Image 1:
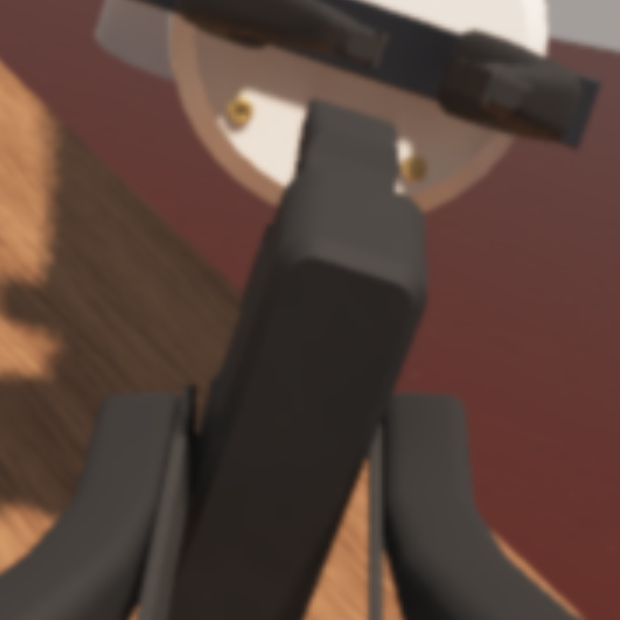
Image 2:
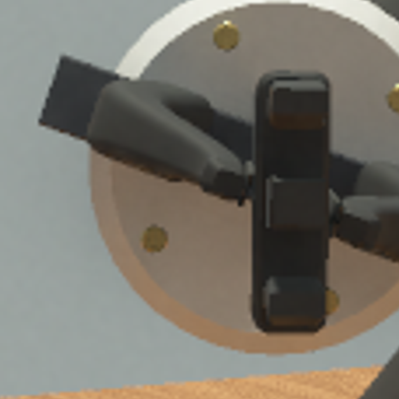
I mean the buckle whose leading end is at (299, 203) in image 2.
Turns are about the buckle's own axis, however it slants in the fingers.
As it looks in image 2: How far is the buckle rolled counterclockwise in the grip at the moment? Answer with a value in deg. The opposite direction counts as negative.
19

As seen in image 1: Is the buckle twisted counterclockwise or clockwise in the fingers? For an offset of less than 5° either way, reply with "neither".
clockwise

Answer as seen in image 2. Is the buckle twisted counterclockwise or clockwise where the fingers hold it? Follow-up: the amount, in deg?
counterclockwise, 19°
